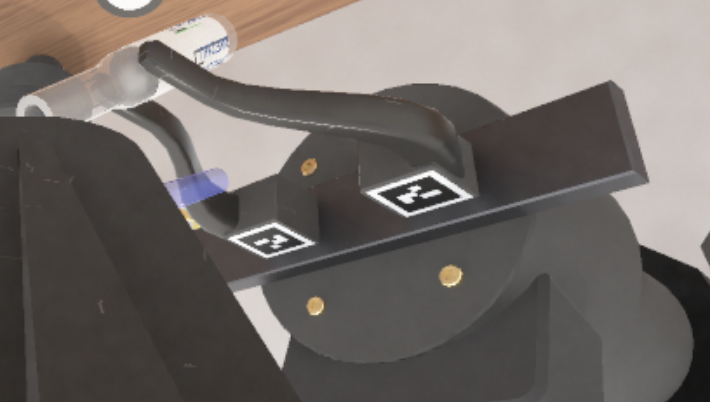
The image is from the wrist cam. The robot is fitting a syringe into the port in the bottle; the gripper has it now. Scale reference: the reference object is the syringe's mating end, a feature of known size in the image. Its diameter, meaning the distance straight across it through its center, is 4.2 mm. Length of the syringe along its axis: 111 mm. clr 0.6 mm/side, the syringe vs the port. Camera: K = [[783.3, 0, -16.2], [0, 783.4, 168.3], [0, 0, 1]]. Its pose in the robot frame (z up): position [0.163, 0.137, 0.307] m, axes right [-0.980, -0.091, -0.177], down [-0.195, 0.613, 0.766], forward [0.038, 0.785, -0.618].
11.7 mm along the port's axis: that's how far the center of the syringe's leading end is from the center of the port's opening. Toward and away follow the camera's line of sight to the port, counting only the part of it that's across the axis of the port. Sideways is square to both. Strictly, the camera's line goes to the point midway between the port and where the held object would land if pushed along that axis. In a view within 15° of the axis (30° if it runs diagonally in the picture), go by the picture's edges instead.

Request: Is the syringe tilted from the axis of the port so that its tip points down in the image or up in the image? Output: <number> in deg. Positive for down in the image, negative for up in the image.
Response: 10

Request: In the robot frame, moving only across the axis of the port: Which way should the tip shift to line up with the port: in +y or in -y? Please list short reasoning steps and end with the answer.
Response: Move down in the image ≈ -21.6 mm, along [-0.63, 0.46, 0.62]
Move away from the camera ≈ 37.3 mm, along [0.50, 0.86, -0.13]
y: -21.6 × 0.46 + 37.3 × 0.86 = 22.1 mm
=> +y

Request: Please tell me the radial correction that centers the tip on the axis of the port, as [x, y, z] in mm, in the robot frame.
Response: [32.2, 22.2, -18.1]

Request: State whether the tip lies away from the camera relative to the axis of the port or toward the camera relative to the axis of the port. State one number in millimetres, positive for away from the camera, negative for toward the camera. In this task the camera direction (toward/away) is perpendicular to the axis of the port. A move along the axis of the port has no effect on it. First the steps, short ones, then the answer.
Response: Tip at (218, 179), port at (35, 119)
Gap along the axis ≈ 11.7 mm
Pushed straight in, it lands at (260, 151)
Its miss has a component of 179.6 px toward the camera
Scale that way ≈ 4.81 px/mm
Offset = 179.6 / 4.81 = 37.3 mm
=> -37.3

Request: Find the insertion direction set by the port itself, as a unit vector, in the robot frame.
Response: [-0.59, 0.23, -0.77]

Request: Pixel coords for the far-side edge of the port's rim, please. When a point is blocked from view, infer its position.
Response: (26, 124)

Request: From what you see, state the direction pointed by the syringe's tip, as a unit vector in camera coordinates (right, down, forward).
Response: [0.83, -0.23, 0.50]

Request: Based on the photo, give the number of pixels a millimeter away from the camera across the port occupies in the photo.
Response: 3.9

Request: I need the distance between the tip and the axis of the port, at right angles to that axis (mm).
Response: 43.1 mm
